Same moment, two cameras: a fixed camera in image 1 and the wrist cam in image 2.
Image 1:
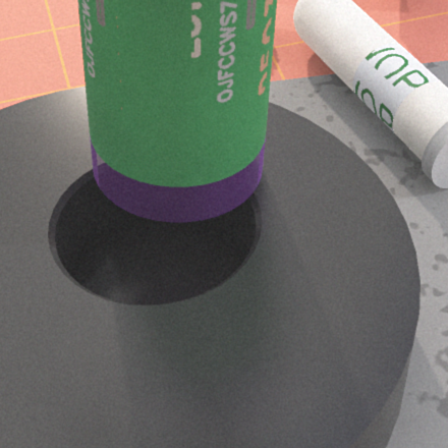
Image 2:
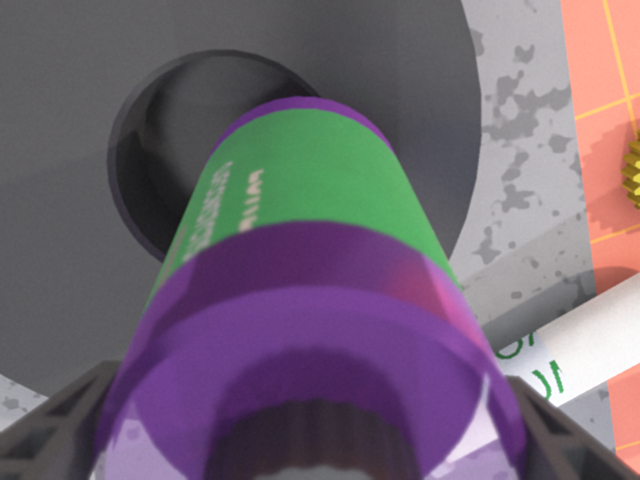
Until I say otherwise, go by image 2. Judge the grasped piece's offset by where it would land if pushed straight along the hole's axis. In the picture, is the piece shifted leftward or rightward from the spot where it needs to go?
It's shifted rightward.
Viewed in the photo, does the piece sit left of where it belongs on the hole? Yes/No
No
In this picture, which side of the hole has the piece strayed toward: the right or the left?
It has strayed toward the right.
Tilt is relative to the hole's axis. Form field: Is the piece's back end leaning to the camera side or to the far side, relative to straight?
The back end leans 3° to the far side.
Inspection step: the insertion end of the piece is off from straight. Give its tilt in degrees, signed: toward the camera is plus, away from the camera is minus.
3°
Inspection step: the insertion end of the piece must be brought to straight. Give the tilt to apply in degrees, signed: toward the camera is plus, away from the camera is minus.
-3°
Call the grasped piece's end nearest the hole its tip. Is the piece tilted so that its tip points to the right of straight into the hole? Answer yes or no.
no
